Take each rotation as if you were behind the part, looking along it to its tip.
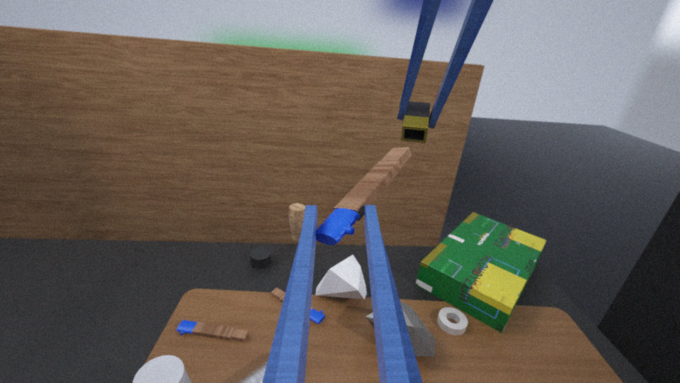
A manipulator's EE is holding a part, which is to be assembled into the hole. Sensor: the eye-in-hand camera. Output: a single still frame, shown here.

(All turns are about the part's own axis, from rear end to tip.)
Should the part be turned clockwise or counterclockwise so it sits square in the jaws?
Clockwise
